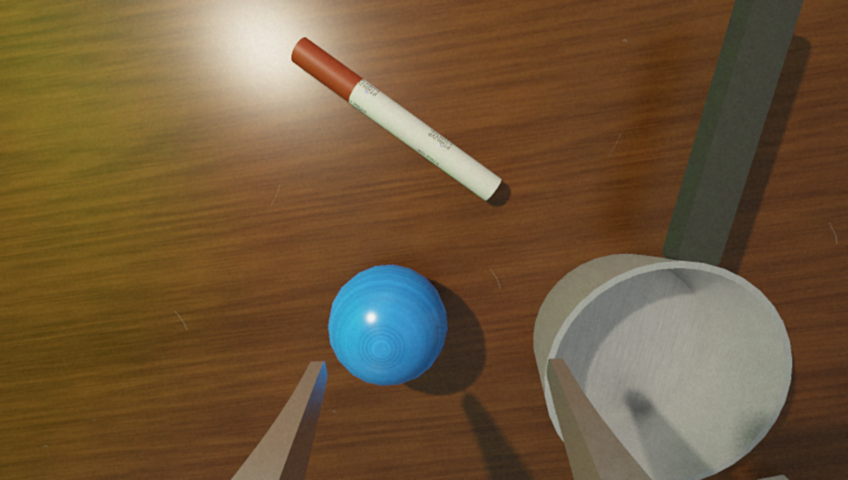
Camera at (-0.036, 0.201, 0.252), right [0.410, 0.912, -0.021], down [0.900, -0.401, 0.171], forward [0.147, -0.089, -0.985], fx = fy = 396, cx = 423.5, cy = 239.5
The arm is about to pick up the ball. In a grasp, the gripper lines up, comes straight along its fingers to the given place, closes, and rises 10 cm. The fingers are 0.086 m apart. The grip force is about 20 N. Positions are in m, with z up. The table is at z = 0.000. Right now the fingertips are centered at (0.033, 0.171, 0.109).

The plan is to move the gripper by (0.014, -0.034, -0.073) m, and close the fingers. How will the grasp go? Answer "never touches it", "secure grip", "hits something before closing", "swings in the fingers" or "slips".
secure grip

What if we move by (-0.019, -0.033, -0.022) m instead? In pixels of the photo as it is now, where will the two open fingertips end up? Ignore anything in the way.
(253, 334) and (447, 331)

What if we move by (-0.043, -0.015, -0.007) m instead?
(248, 280) and (464, 276)

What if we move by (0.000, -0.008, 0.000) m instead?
(307, 375) and (527, 373)

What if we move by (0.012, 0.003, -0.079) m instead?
(374, 318) and (520, 316)

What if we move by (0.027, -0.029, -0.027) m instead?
(312, 411) and (493, 409)

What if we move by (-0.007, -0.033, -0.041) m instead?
(283, 341) and (456, 338)

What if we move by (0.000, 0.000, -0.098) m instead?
(366, 292) and (502, 290)
